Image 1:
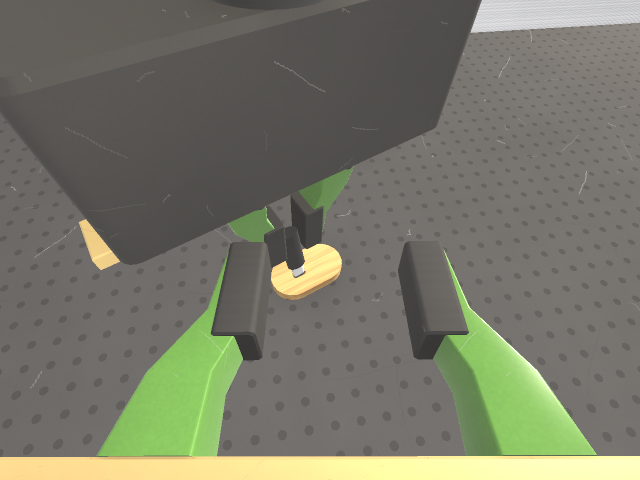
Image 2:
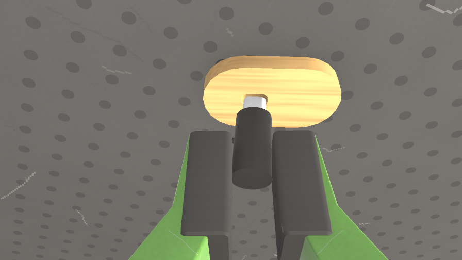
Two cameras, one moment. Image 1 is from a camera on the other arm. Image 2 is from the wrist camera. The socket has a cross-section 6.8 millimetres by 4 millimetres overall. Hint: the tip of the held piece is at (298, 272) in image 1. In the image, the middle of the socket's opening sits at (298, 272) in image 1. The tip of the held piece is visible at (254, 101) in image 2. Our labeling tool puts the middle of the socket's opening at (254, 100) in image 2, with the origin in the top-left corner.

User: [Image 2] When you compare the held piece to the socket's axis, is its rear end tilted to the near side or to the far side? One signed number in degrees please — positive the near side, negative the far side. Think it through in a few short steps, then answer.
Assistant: If it were straight, the held piece would be seen about 44° from end-on
It's seen about 35° from end-on
Its rear end leans 44 - 35 = 9° to the near side, so its tip points to the far side
Answer: 9
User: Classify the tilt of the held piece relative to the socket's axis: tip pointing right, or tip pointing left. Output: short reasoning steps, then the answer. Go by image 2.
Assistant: Tip at (254, 101)
30 mm back along its center line: (251, 178)
If it were straight, that would be at (259, 192)
The difference has a component of 7.5 px left
At about 4.46 px/mm, that's 7.5 / 4.46 = 1.7 mm
Its rear end leans asin(1.7 / 30) = 3° that way, so its tip points right
Answer: Right
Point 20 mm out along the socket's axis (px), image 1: (297, 250)
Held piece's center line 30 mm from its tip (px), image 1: (287, 232)
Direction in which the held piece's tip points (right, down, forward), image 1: [0.12, 0.65, 0.75]
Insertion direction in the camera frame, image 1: [-0.02, 0.58, 0.81]
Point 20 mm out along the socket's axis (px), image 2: (257, 156)
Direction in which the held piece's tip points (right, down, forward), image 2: [0.07, -0.62, 0.78]
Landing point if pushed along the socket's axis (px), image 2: (254, 100)
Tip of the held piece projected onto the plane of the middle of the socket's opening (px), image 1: (298, 272)
